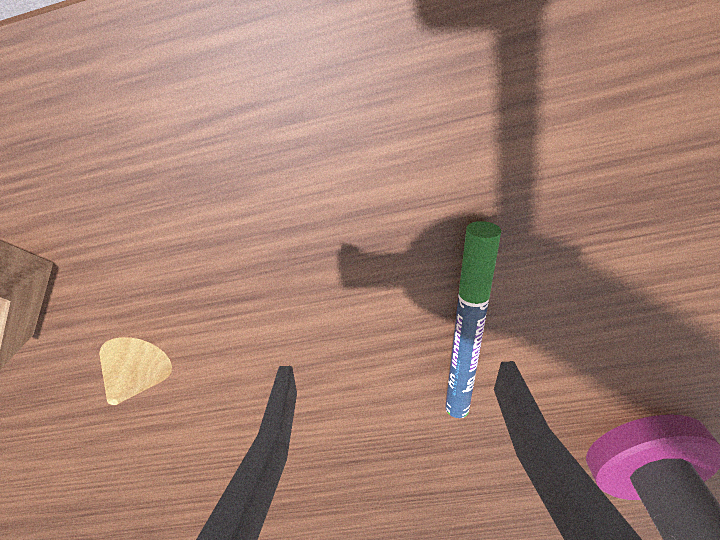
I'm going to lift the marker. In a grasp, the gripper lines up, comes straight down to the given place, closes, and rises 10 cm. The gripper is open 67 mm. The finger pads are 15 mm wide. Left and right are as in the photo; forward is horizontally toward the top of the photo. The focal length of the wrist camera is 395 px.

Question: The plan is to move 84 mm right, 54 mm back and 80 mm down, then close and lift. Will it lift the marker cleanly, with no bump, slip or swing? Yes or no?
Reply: No

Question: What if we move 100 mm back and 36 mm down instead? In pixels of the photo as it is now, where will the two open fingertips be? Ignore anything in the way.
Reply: (320, 446) and (441, 443)

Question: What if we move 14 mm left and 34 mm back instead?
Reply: (265, 438) and (441, 435)
